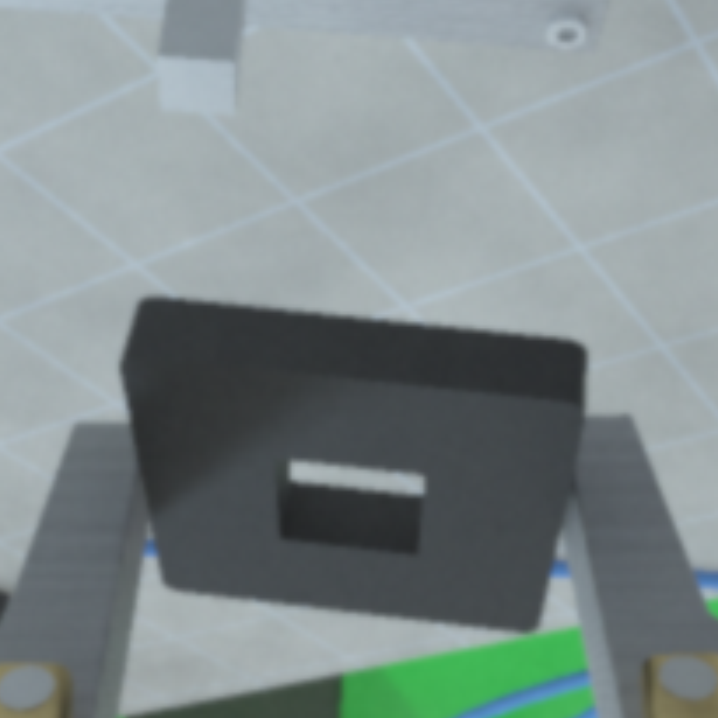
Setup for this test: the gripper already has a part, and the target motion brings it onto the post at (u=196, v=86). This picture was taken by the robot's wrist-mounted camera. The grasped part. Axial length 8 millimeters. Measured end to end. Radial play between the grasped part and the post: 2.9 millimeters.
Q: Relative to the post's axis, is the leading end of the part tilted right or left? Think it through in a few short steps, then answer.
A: Leading end at (358, 448)
10 mm back along its center line: (345, 530)
If it were straight, that would be at (354, 536)
The difference has a component of 10.3 px left
At about 10.13 px/mm, that's 10.3 / 10.13 = 1.0 mm
Its tail end leans asin(1.0 / 10) = 6° that way, so its leading end points right
Answer: right

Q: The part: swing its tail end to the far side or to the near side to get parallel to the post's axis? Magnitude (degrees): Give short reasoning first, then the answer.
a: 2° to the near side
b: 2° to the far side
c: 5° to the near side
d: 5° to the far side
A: Leading end at (358, 448)
10 mm back along its center line: (345, 530)
If it were straight, that would be at (354, 536)
The difference has a component of 4.2 px to the near side
At about 4.56 px/mm, that's 4.2 / 4.56 = 0.9 mm
Its tail end leans asin(0.9 / 10) = 5° that way, so its leading end points to the far side
Answer: d

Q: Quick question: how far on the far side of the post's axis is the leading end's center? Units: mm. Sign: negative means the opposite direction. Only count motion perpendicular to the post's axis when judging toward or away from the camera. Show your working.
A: Leading end at (358, 448), post at (196, 86)
Gap along the axis ≈ 42.9 mm
Pushed straight on, it lands at (372, 131)
Its miss has a component of 27.7 px to the far side
Scale that way ≈ 5.93 px/mm
Offset = 27.7 / 5.93 = 4.7 mm
Answer: 4.7

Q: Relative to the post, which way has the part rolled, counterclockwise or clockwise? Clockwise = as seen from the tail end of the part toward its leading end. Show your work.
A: Across its leading end, its midline runs from (158, 425) to (563, 470)
Matched to the post, that would run from (157, 417) to (561, 479)
So it's rolled about 4° counterclockwise
Answer: counterclockwise
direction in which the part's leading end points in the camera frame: [0.14, -0.78, 0.61]
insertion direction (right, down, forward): [0.04, -0.85, 0.53]
